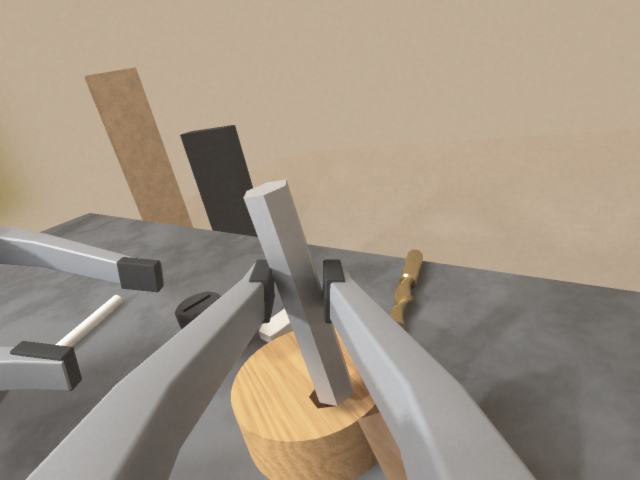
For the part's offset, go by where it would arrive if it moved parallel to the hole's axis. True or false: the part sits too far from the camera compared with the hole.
False
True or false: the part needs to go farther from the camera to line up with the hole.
True
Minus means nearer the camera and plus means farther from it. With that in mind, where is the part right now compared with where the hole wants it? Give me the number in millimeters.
-6 mm
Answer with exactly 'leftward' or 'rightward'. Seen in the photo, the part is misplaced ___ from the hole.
rightward
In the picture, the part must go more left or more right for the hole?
More left
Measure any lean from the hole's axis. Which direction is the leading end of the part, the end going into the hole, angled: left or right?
right
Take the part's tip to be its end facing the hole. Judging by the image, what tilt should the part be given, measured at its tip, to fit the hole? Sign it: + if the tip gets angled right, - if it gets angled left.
-4°
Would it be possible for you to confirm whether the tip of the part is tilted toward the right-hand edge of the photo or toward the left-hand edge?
It is tilted toward the right-hand edge.
